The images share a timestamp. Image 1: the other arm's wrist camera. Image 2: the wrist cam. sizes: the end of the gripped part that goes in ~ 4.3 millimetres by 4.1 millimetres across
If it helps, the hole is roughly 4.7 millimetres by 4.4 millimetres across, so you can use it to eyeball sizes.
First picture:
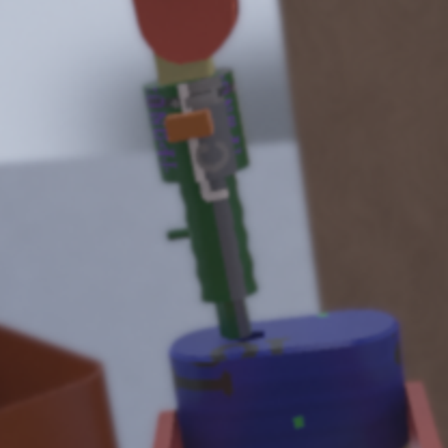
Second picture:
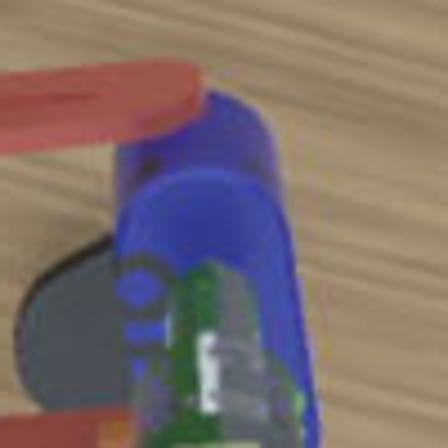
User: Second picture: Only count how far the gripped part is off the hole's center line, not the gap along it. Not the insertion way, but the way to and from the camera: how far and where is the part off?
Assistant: 1 mm too close to the camera

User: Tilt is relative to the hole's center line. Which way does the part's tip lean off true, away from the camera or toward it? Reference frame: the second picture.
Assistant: Away

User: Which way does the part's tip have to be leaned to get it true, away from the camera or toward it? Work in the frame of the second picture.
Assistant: Toward

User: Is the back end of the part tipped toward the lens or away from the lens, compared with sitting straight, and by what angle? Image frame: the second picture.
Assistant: Toward the lens, 3°
